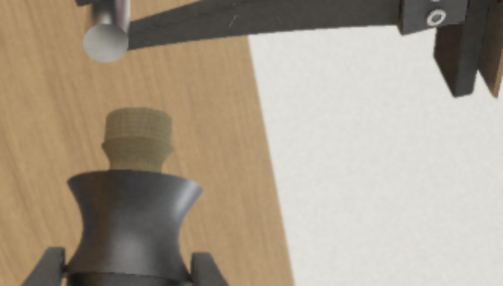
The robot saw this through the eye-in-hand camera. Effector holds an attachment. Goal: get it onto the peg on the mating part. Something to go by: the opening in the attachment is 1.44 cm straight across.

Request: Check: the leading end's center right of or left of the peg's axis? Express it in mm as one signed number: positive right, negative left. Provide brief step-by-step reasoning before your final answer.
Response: Leading end at (139, 118), peg at (105, 43)
Gap along the axis ≈ 27.6 mm
Pushed straight on, it lands at (140, 53)
Its miss has a component of 35.0 px right
Scale that way ≈ 3.42 px/mm
Offset = 35.0 / 3.42 = 10.2 mm
=> 10.2
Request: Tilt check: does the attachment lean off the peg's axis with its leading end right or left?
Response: Right
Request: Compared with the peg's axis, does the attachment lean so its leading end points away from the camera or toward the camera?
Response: Toward
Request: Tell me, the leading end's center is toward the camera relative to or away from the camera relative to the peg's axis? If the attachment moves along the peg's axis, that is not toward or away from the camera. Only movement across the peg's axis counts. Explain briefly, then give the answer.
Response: Leading end at (139, 118), peg at (105, 43)
Gap along the axis ≈ 27.6 mm
Pushed straight on, it lands at (140, 53)
Its miss has a component of 10.1 px away from the camera
Scale that way ≈ 2.89 px/mm
Offset = 10.1 / 2.89 = 3.5 mm
=> Away
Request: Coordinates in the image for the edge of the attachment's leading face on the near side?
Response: (140, 106)
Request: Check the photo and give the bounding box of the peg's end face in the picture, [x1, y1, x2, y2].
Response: [83, 23, 128, 62]
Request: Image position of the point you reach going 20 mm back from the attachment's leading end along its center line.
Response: (133, 190)
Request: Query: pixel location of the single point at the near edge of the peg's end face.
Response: (106, 23)
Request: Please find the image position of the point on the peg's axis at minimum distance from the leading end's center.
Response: (101, 108)
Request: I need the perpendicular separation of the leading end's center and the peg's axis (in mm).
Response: 10.8 mm
